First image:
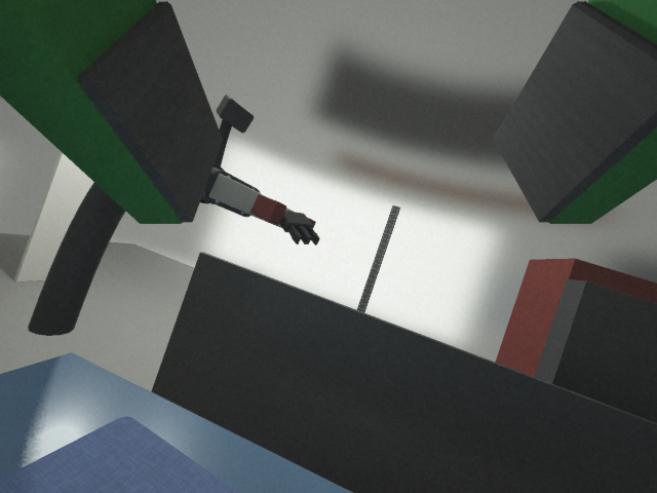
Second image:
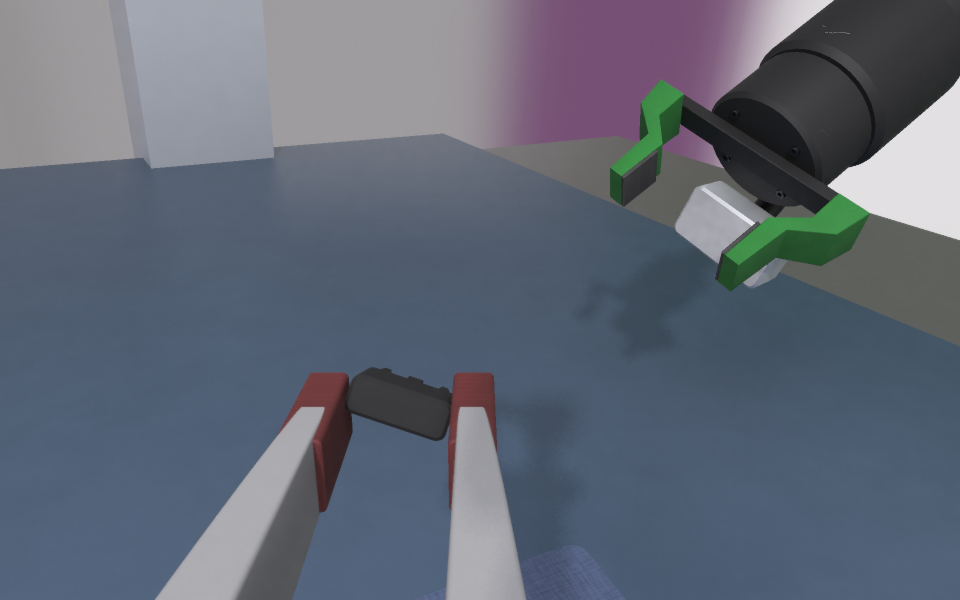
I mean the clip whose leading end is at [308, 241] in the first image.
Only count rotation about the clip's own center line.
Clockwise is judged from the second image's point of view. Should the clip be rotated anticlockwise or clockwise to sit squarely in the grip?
Anticlockwise
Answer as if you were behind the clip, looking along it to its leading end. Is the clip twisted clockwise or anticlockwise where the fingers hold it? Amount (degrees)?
18° clockwise
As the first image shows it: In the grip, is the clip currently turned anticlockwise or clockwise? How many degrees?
18° anticlockwise
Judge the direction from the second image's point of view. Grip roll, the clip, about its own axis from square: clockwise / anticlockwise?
Clockwise
